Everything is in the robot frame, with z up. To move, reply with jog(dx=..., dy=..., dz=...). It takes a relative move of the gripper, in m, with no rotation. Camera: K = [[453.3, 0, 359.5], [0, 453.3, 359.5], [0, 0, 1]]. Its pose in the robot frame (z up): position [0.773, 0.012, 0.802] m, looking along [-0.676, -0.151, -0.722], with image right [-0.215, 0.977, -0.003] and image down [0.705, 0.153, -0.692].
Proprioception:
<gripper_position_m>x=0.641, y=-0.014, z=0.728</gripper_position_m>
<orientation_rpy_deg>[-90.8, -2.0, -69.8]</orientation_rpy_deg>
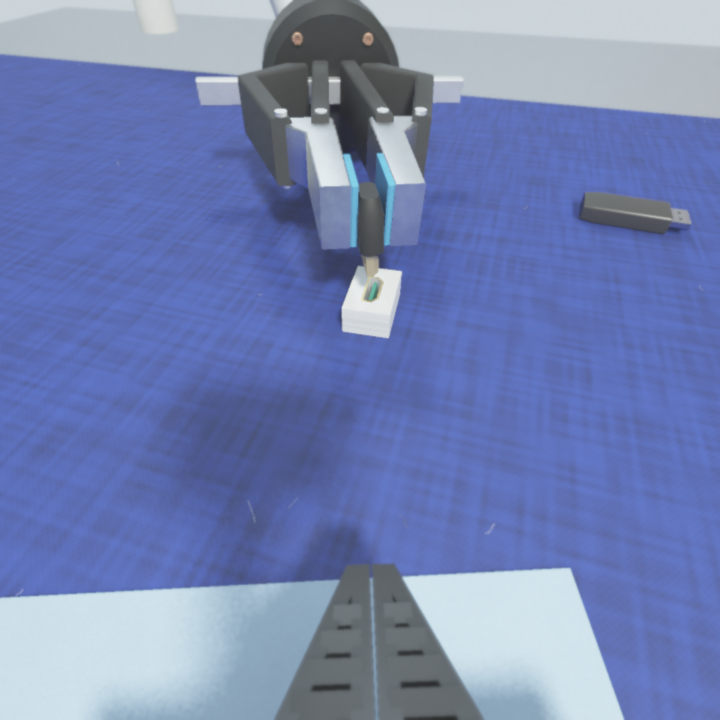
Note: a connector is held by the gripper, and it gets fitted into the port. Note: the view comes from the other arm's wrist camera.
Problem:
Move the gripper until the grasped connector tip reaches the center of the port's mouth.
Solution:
jog(dx=0.000, dy=0.001, dz=-0.011)
